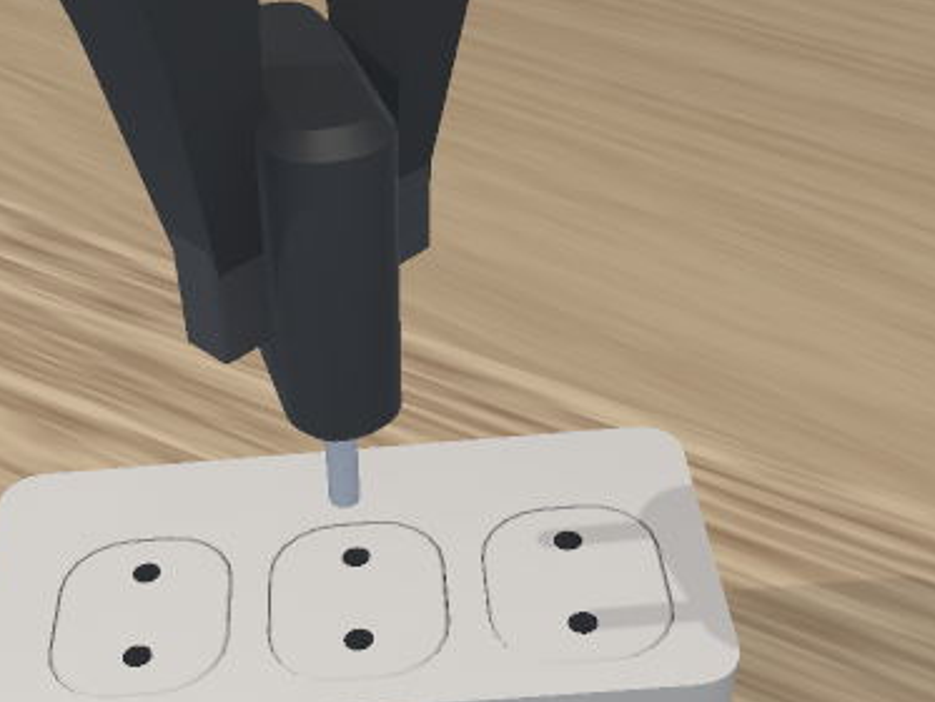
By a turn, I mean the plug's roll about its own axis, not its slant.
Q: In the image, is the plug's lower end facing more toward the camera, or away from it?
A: away
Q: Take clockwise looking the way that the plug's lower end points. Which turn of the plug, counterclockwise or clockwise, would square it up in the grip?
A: counterclockwise
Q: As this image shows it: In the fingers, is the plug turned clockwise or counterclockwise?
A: clockwise
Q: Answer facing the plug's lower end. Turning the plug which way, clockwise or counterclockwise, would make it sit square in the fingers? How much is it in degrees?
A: 29 degrees clockwise
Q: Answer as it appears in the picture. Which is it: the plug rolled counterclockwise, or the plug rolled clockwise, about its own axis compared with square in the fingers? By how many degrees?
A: 29 degrees clockwise
